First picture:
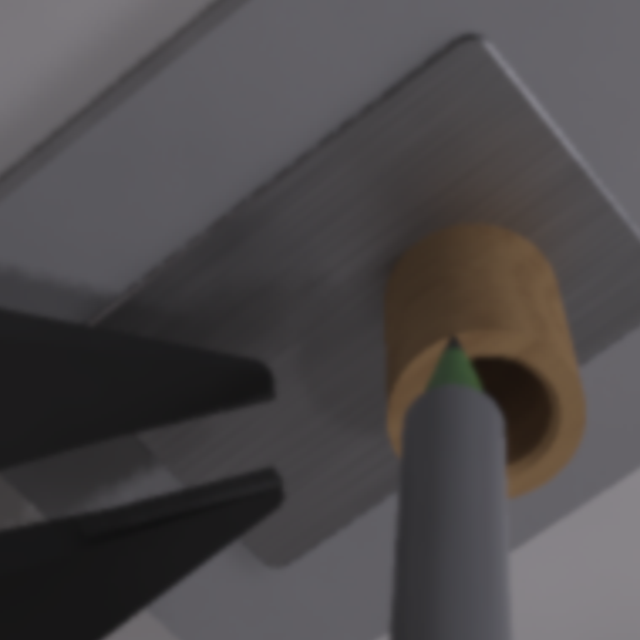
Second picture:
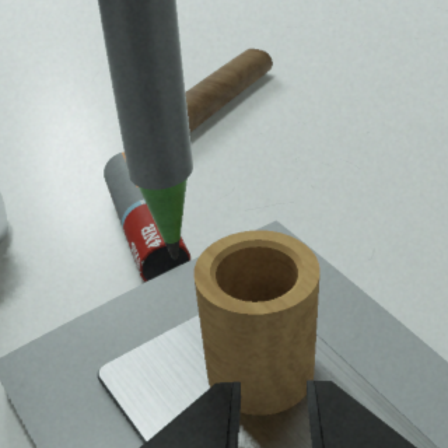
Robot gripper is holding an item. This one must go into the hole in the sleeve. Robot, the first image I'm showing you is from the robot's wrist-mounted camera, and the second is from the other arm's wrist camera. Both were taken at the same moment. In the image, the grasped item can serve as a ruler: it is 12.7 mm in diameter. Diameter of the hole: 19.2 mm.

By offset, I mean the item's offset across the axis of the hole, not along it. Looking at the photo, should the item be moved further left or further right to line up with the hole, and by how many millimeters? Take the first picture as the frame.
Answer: Further right, 3.3 mm
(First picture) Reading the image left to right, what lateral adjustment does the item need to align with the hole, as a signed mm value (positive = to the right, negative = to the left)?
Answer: +3.3 mm
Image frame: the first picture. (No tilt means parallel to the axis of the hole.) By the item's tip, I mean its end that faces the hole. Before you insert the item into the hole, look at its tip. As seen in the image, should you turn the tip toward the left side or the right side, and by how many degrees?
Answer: The left side, 3 degrees
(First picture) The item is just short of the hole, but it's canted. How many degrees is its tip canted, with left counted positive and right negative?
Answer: -3°
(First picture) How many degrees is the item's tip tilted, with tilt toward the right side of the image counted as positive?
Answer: 3°
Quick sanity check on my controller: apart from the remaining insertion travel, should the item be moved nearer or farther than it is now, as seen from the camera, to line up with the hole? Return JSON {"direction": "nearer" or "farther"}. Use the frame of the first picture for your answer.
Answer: {"direction": "farther"}
